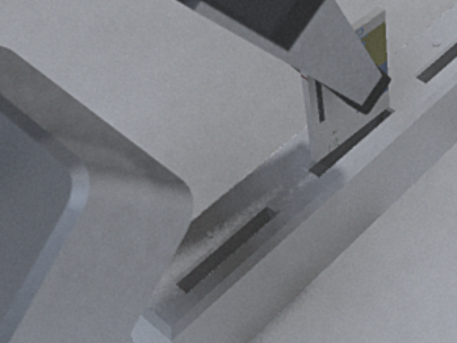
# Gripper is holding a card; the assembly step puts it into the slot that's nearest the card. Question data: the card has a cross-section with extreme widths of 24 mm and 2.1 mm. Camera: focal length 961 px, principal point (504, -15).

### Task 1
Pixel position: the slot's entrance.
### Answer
(351, 139)
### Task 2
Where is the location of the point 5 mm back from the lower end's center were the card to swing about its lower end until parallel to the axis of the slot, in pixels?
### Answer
(349, 117)
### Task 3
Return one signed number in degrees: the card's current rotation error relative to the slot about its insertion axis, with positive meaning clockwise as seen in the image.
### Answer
2
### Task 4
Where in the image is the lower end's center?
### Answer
(351, 131)
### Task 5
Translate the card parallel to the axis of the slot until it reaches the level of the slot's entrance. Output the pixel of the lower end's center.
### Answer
(352, 136)
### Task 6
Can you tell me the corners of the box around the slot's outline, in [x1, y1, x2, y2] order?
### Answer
[307, 105, 392, 175]
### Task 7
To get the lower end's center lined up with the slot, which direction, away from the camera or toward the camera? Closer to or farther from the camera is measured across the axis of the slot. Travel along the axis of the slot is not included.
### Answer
Toward
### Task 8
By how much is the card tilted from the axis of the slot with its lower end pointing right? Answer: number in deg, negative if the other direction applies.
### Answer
-3
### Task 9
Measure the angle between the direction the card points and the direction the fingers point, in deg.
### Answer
30
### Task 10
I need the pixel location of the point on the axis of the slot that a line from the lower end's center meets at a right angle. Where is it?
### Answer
(350, 134)
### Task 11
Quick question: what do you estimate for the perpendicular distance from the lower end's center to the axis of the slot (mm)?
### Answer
1
